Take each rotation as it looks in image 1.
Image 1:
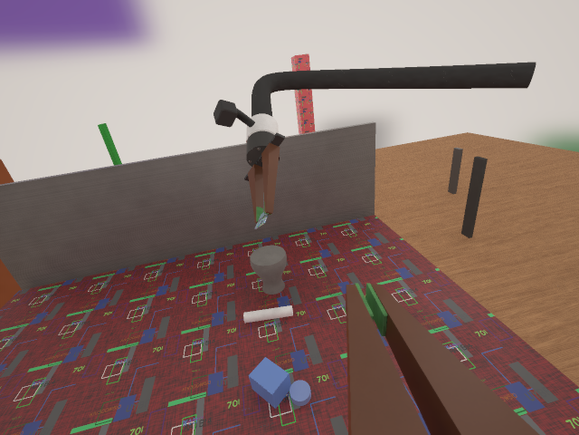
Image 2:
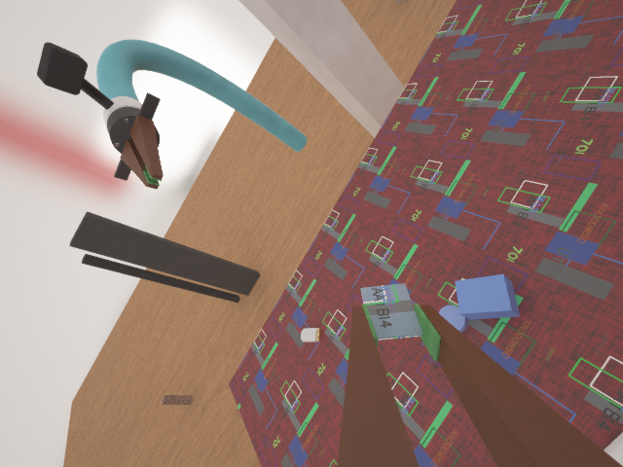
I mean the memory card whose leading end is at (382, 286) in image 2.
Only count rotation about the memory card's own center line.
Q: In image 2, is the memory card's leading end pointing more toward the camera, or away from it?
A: away
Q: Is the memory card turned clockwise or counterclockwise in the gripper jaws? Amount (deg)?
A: clockwise, 8°
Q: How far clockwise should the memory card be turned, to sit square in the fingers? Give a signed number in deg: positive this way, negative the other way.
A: -8
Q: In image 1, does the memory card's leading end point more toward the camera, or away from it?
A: toward
